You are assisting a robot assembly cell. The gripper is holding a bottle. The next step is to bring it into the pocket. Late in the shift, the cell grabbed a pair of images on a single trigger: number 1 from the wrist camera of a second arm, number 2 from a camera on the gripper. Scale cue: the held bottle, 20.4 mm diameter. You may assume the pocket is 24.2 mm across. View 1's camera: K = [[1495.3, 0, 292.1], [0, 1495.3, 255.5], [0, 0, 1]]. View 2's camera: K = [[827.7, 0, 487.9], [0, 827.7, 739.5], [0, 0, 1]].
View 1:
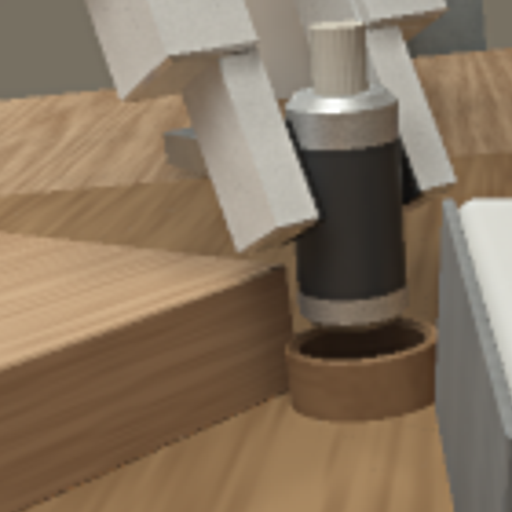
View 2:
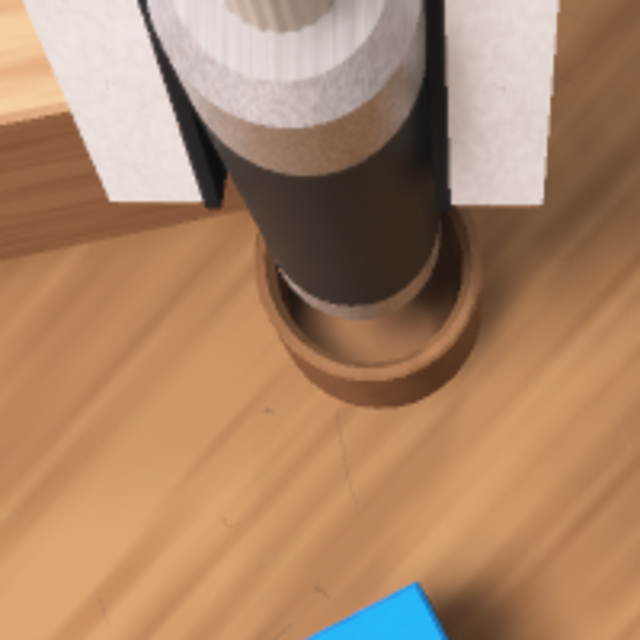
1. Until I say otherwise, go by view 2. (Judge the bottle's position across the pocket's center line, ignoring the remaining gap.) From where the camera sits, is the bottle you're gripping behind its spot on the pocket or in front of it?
Behind
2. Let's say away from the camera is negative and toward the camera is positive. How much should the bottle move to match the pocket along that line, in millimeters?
+1 mm
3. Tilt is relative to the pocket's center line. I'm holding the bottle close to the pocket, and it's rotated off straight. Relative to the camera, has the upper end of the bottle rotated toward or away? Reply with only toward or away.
toward
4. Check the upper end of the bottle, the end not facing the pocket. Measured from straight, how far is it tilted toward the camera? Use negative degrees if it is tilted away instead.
3.4°
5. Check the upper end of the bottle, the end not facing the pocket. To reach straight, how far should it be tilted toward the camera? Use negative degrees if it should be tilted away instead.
-3.4°
